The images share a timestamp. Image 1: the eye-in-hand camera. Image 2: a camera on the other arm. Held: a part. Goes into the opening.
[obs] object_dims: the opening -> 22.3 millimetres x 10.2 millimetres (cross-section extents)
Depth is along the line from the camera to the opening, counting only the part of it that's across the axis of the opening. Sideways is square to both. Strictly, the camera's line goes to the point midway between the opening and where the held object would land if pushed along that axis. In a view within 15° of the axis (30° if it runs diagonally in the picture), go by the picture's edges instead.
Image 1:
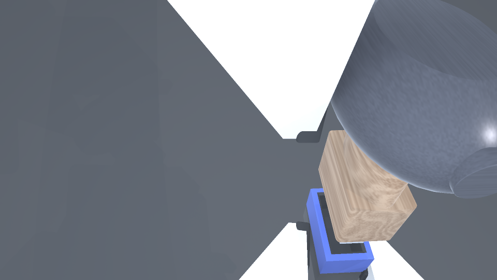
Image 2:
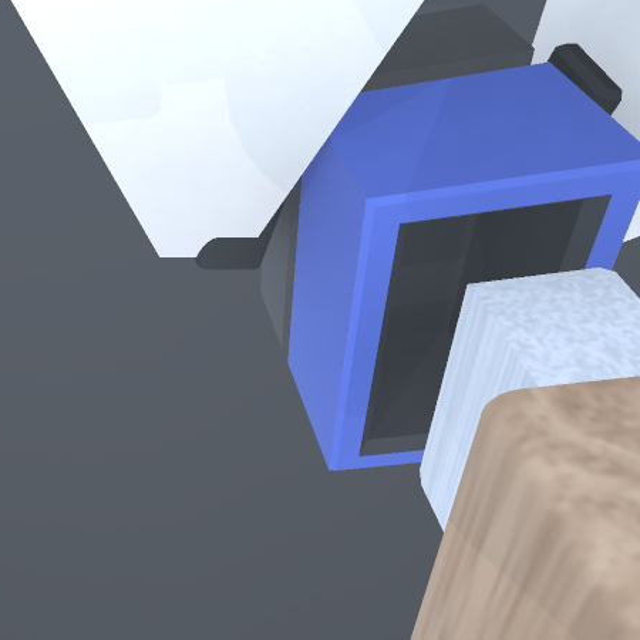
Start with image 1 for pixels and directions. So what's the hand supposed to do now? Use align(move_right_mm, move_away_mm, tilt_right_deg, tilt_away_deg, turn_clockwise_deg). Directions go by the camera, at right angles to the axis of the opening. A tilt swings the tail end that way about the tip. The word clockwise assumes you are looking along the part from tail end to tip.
align(-0.5, 0.8, 0, 0, 0)
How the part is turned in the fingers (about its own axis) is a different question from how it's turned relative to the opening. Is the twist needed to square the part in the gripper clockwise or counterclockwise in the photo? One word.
clockwise
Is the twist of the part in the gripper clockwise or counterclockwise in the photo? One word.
counterclockwise
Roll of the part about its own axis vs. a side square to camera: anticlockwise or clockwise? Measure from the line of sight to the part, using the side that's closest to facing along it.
anticlockwise
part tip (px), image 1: (343, 217)
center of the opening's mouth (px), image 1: (340, 220)
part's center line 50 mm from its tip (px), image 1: (395, 109)
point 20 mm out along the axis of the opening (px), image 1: (354, 189)
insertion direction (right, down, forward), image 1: [0.00, 0.67, 0.74]
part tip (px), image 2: (499, 380)
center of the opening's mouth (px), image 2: (467, 344)
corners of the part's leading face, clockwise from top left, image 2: (467, 284), (599, 267), (525, 459), (419, 469)
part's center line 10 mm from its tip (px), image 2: (584, 516)
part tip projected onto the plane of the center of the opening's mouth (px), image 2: (470, 335)
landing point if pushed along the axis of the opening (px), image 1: (340, 222)
